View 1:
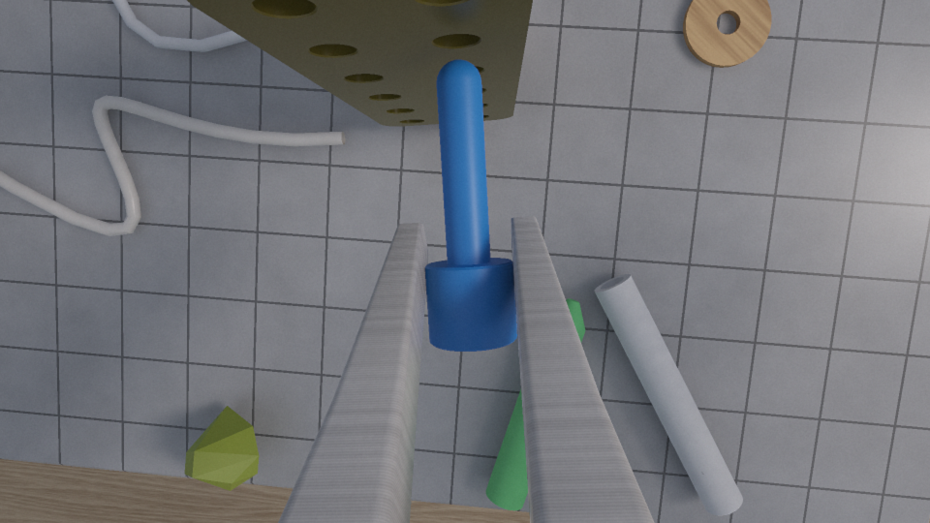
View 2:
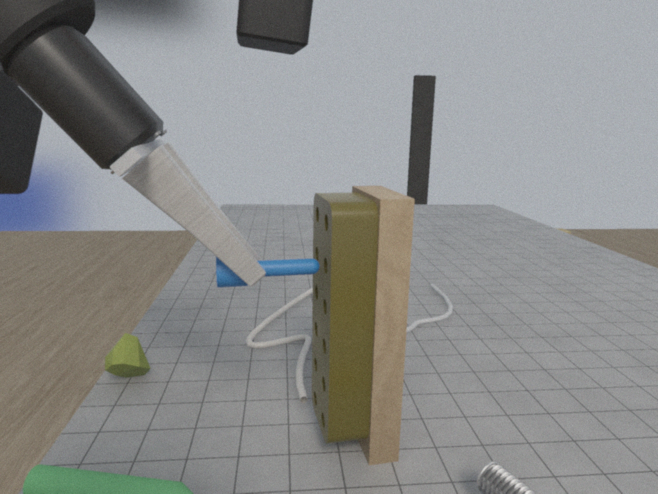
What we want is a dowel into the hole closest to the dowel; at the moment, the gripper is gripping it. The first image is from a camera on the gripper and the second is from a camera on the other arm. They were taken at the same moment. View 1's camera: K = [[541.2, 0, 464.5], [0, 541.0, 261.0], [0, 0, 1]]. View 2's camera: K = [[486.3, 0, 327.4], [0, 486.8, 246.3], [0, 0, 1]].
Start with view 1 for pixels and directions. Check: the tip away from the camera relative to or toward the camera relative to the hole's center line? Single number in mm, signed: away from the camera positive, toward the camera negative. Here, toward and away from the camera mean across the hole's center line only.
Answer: 0.0
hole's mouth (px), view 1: [456, 41]
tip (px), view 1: [457, 60]
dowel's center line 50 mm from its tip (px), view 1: [470, 288]
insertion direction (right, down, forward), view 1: [-0.06, -0.99, -0.11]
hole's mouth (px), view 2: [325, 265]
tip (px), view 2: [319, 266]
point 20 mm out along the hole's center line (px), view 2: [293, 267]
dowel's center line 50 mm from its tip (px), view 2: [236, 269]
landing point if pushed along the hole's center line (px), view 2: [325, 265]
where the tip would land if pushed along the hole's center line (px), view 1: [456, 41]
